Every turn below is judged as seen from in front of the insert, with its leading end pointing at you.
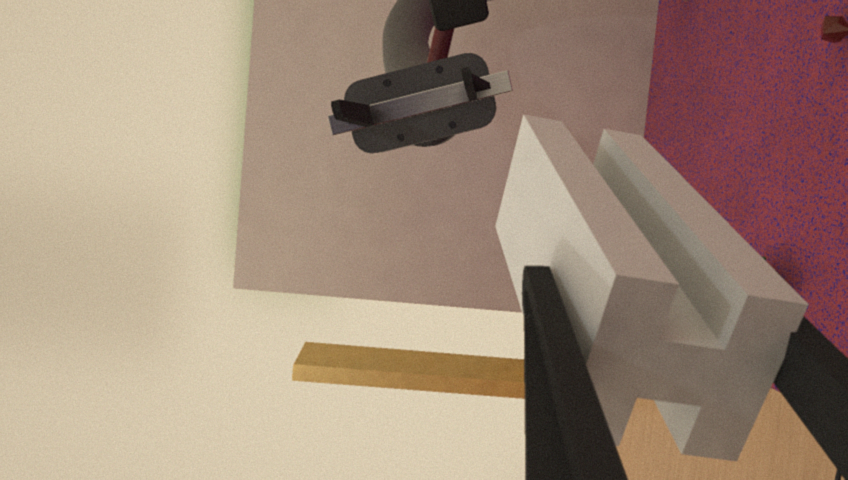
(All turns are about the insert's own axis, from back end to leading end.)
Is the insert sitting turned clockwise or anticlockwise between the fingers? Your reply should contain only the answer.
Anticlockwise
